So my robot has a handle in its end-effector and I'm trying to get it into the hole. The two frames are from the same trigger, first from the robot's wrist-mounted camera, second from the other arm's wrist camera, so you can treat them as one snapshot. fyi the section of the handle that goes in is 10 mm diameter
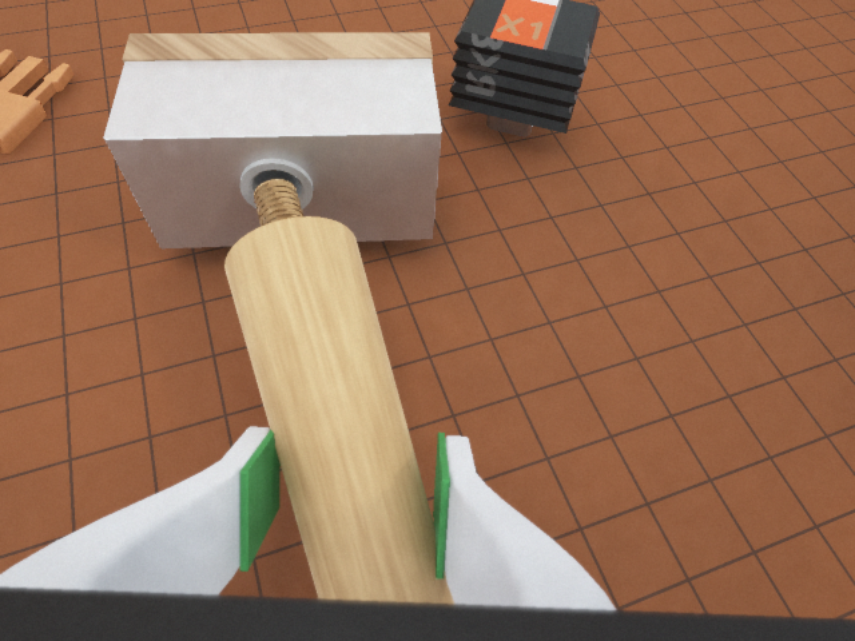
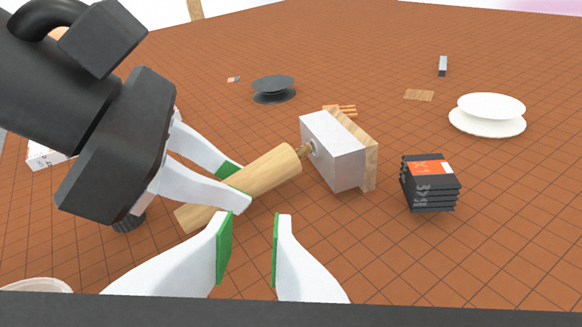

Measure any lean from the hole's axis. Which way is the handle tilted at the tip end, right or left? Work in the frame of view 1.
Left

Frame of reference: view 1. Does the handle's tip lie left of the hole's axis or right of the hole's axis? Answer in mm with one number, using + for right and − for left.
-0.5

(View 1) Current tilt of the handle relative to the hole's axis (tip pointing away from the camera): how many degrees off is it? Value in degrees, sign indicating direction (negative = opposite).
-4

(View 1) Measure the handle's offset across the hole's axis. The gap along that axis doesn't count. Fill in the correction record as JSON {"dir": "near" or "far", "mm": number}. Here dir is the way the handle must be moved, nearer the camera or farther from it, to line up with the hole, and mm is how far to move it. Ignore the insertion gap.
{"dir": "far", "mm": 2.0}

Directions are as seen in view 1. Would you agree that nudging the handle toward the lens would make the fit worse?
Yes
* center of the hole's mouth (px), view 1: [276, 190]
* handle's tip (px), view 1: [274, 192]
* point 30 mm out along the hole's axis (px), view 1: [271, 293]
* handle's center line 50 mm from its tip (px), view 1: [328, 386]
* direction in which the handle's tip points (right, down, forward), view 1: [-0.32, -0.87, 0.38]
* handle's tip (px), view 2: [309, 147]
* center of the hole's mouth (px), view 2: [312, 148]
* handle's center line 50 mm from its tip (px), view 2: [260, 176]
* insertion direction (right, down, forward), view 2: [0.94, -0.28, 0.21]
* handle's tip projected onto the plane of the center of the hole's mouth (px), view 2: [312, 146]
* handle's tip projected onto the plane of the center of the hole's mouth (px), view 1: [275, 183]
